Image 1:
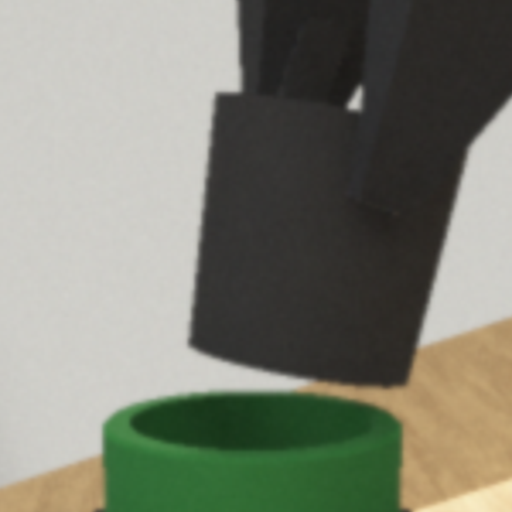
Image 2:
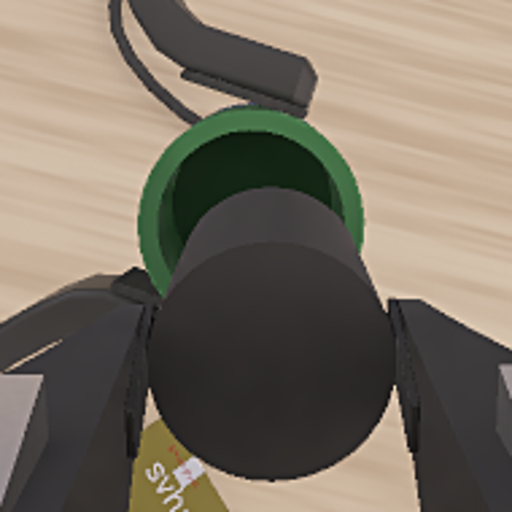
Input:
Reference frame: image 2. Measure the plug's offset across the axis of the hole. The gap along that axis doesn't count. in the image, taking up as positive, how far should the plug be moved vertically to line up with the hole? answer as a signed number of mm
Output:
+5 mm
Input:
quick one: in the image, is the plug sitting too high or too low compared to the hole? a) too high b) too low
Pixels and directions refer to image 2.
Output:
b
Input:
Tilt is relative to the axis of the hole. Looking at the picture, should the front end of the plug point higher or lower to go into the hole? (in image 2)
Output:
lower
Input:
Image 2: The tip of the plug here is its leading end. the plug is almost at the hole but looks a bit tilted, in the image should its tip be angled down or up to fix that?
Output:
its tip should be angled down.
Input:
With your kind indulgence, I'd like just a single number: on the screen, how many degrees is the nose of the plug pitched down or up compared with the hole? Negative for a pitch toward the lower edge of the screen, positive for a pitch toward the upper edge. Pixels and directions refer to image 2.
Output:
+10°
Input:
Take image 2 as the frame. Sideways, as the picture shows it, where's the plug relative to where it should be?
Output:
Too far right
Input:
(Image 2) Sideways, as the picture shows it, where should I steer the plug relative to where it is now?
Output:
Further left
